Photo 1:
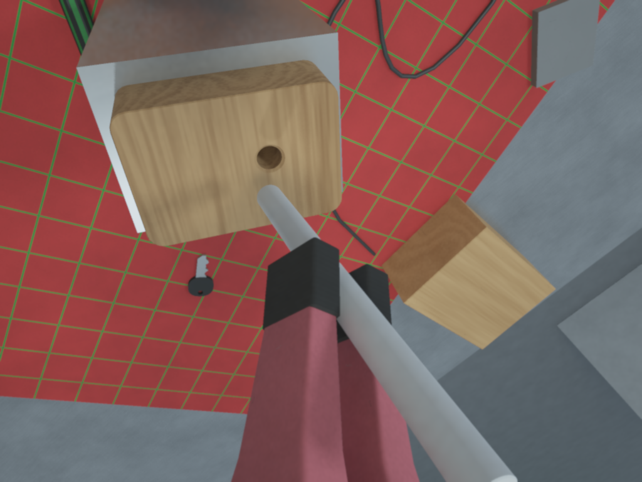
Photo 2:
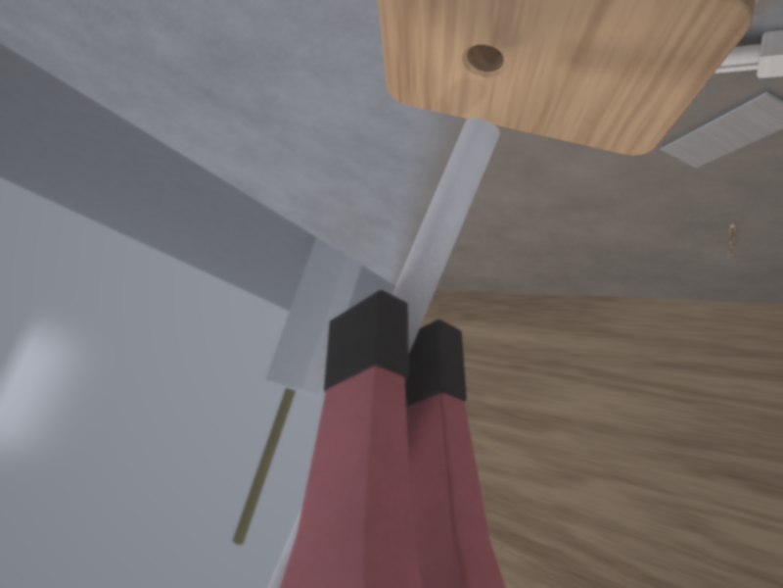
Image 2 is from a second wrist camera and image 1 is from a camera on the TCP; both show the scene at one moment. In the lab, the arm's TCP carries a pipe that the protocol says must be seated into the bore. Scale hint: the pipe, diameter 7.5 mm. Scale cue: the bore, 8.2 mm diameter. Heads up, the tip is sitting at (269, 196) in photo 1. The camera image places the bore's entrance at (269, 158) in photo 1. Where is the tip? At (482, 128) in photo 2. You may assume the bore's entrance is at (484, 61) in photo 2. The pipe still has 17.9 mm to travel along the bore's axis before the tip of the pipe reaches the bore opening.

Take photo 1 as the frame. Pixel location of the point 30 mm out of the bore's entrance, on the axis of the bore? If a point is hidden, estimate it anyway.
(290, 208)
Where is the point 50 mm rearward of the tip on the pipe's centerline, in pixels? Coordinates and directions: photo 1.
(337, 288)
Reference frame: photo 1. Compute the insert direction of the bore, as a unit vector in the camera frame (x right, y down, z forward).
[-0.27, -0.59, 0.76]
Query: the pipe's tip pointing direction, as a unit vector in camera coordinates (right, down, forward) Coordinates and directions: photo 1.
[-0.38, -0.46, 0.81]
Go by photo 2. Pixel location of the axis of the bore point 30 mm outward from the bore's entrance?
(448, 181)
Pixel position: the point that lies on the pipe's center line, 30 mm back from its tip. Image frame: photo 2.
(426, 261)
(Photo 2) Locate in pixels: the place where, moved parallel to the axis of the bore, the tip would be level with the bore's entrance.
(503, 56)
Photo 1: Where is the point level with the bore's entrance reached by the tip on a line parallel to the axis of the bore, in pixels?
(259, 168)
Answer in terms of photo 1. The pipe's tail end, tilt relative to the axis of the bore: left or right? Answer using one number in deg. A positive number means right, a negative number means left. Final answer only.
+8
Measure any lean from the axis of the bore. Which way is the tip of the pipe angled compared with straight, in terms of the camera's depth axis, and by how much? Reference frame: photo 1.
Away from the camera, 6°
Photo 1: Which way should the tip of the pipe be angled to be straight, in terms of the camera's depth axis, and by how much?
Toward the camera, 6°
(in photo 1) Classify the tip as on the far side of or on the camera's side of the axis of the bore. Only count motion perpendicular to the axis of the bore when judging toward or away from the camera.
far side
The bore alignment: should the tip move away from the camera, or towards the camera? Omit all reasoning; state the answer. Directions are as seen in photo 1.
towards
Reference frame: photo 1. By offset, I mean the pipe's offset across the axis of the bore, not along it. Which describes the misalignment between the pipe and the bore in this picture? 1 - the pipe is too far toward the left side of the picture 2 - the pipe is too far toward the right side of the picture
1
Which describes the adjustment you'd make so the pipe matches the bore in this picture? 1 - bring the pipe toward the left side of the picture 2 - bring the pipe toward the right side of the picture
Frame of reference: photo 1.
2
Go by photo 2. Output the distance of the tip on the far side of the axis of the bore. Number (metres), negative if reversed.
-0.0029
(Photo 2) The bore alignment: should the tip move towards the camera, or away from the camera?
away
